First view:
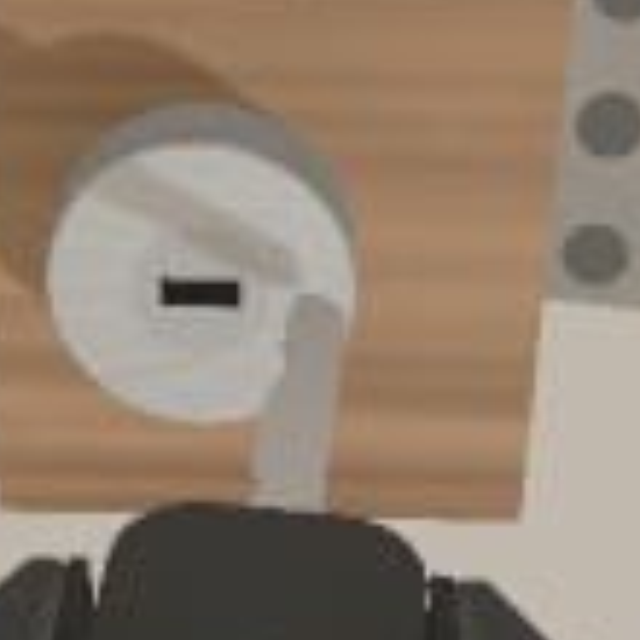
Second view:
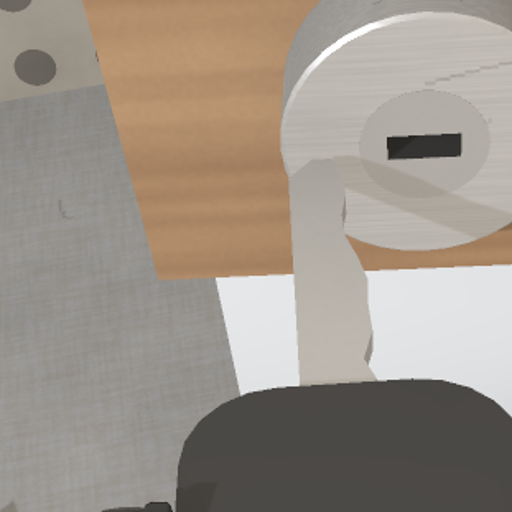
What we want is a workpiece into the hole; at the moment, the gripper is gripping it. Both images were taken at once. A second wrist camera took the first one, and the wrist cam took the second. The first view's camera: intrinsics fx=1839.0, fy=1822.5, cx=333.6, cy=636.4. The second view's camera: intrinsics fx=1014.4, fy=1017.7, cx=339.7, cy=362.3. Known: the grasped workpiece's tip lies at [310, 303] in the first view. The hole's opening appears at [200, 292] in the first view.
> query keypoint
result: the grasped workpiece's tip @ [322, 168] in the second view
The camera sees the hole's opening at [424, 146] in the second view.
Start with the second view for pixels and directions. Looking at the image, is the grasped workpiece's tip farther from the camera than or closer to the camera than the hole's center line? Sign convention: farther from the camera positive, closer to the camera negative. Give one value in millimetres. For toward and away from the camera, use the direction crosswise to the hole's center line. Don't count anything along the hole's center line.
0

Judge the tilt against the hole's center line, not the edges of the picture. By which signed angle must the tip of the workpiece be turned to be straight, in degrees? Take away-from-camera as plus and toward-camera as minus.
-6°

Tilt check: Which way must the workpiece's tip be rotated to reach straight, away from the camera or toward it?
The tip must be rotated 6° toward the camera.

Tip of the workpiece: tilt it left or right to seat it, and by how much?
Right by 4°

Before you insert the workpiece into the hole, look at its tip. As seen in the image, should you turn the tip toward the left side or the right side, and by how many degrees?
The right side, 4 degrees

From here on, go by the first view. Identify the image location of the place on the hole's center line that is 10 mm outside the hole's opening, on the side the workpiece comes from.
[194, 345]

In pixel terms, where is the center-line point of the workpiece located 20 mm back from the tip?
[289, 438]

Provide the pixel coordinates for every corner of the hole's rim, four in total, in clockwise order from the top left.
[160, 277], [240, 279], [240, 307], [161, 305]

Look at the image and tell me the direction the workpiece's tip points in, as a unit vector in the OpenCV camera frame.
[0.08, -0.68, 0.73]

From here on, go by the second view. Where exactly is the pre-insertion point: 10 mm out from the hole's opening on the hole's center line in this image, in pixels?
[430, 215]

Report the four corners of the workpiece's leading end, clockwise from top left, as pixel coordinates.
[311, 159], [332, 158], [332, 178], [312, 179]

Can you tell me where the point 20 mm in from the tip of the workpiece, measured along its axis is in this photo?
[335, 302]

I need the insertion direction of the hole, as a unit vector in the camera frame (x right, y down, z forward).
[0.00, -0.75, 0.66]

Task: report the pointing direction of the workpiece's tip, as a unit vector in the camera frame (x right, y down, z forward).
[-0.07, -0.67, 0.74]

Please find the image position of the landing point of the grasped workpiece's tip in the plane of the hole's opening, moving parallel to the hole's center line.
[322, 154]

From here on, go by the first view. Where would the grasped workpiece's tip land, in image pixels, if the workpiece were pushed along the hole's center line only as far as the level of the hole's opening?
[310, 292]
